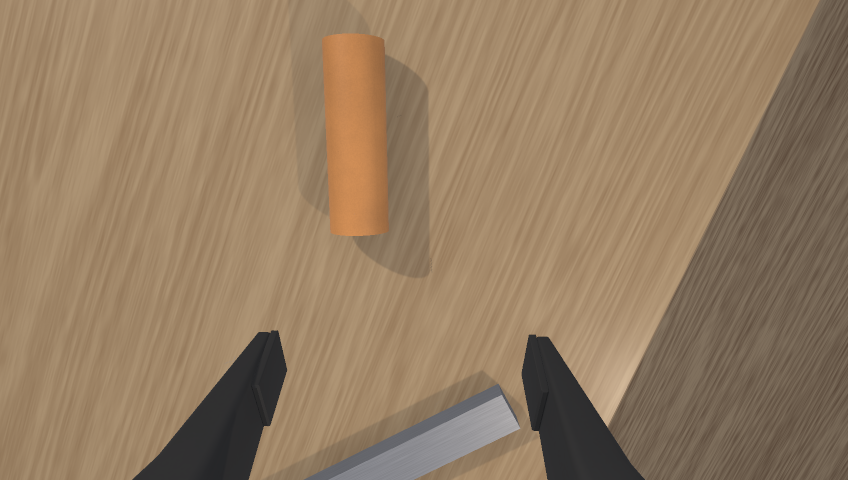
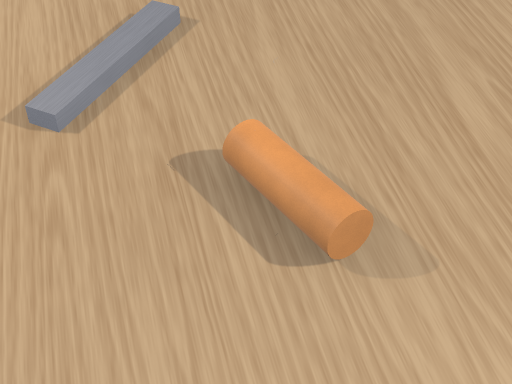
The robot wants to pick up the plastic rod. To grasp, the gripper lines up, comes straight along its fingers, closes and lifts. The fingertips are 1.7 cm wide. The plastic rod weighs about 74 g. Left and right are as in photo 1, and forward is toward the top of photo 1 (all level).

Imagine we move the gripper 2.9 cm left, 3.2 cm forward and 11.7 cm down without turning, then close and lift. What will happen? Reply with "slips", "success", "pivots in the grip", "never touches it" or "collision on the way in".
slips

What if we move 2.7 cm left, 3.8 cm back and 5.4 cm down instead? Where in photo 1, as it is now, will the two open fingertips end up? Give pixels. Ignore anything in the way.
[260, 384] and [428, 387]

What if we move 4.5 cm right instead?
[441, 350] and [683, 354]

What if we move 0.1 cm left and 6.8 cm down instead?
[328, 286] and [491, 288]

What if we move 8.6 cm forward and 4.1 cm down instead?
[305, 60] and [510, 63]

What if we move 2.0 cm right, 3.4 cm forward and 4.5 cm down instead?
[369, 212] and [559, 215]

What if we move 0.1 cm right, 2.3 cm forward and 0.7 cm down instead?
[289, 265] and [527, 269]

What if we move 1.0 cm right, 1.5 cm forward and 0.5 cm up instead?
[311, 307] and [567, 311]

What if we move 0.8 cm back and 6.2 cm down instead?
[328, 308] and [494, 311]
